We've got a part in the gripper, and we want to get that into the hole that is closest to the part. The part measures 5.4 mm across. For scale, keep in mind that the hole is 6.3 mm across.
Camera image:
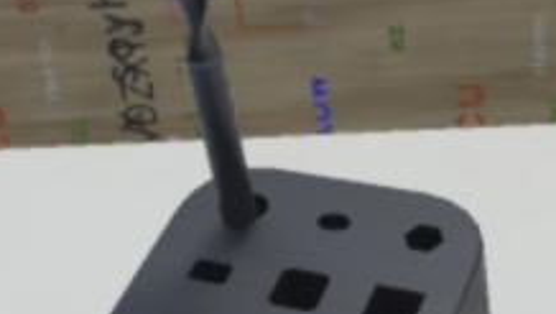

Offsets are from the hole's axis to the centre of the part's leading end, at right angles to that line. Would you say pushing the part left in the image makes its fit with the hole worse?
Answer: Yes
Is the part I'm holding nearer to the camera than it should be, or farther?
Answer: It's nearer than it should be.
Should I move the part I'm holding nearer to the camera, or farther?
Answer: I should move it farther.
